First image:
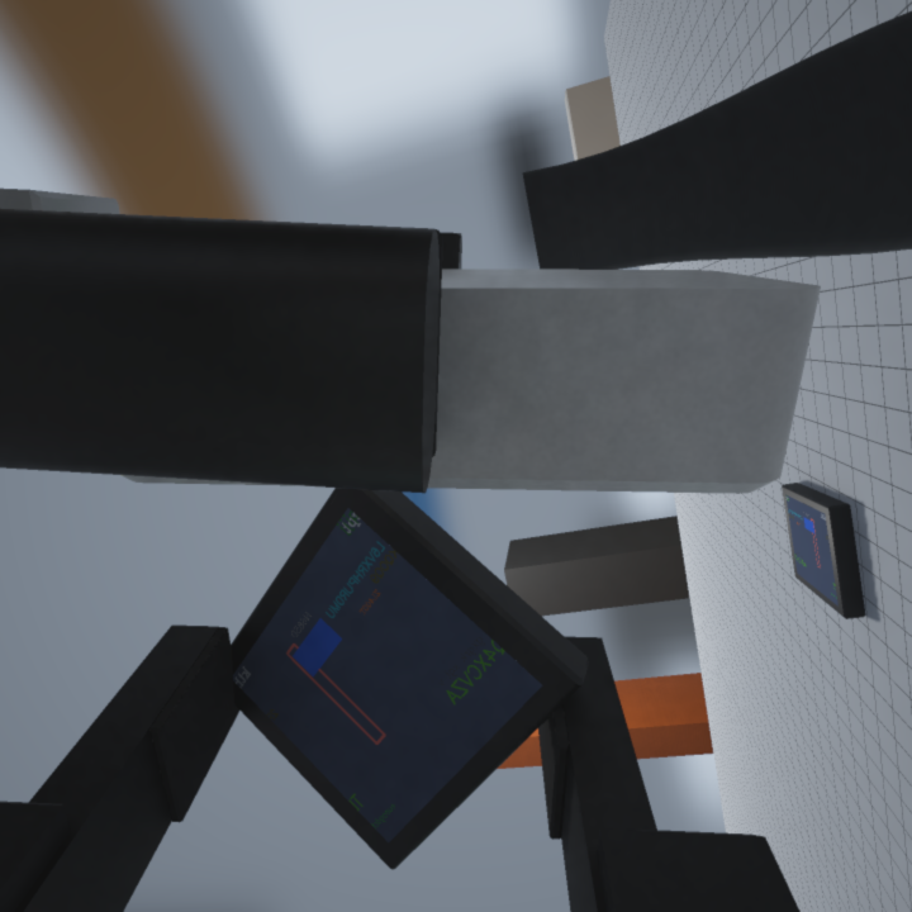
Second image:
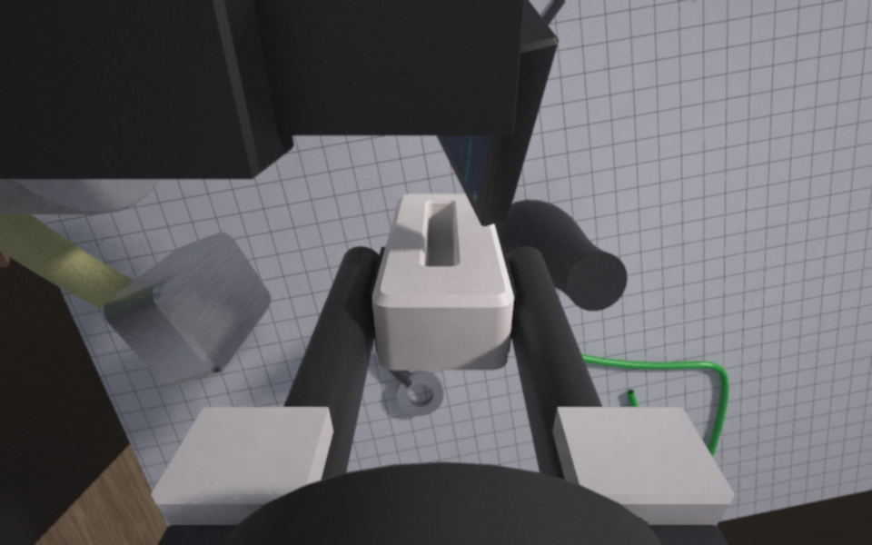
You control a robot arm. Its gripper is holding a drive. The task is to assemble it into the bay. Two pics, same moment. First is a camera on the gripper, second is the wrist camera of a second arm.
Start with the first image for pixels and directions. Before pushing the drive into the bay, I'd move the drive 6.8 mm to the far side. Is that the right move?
Not yet. That move goes the wrong way. Tilt the drive's back end 34° right and 2° to the near side, pivoting on its leading end. Roll it 21° clockwise, as seen from its back end. Move the drive 6.8 mm to the near side. Then guide it straight in.
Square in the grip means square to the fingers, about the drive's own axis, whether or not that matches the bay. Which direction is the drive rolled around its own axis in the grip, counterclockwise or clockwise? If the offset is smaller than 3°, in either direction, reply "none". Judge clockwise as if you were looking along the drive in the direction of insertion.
counterclockwise
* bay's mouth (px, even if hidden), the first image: (469, 445)
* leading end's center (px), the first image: (467, 563)
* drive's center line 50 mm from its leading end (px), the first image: (323, 739)
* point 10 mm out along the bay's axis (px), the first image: (469, 508)
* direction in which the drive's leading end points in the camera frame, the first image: [0.56, -0.76, -0.34]
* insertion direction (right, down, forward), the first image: [0.00, -0.94, -0.35]
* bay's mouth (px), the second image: (440, 227)
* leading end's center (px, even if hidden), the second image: (461, 159)
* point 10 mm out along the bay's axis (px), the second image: (440, 199)
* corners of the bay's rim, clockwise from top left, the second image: (428, 200), (453, 200), (457, 264), (422, 264)
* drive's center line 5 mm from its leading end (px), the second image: (462, 148)
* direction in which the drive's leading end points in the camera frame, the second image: [-0.02, 0.45, 0.89]
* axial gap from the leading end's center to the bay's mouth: 23.4 mm
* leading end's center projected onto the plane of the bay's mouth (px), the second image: (460, 228)
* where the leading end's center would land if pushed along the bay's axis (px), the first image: (468, 430)
